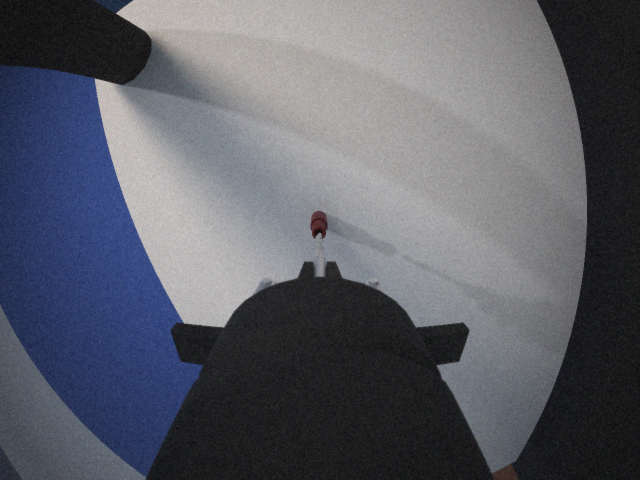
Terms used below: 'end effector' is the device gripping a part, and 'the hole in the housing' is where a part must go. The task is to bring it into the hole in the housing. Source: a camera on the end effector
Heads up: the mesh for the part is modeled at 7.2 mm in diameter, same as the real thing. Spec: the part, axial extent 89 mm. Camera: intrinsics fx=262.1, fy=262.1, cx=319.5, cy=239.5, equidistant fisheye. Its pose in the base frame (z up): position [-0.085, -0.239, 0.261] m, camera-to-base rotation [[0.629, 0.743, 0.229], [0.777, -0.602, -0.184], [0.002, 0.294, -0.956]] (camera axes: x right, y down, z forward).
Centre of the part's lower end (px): (319, 237)
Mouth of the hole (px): (318, 233)
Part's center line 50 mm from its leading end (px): (319, 261)
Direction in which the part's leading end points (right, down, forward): [0.00, -0.29, 0.96]
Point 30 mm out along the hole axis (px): (318, 244)
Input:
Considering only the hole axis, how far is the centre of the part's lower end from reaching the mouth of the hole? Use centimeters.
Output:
Hard to tell from this far: probably 0.70 to 2.90 cm. A closer look would settle it.
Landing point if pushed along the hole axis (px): (319, 233)
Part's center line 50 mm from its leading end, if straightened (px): (319, 261)
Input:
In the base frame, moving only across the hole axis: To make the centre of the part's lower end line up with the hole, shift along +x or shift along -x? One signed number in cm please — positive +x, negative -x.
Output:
-0.08
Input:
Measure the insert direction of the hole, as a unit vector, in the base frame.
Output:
[0.00, 0.00, -1.00]
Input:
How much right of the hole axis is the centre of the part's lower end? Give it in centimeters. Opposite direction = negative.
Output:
0.07
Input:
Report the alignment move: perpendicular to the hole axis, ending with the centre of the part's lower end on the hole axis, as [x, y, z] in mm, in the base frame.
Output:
[-0.8, -0.3, 0.0]
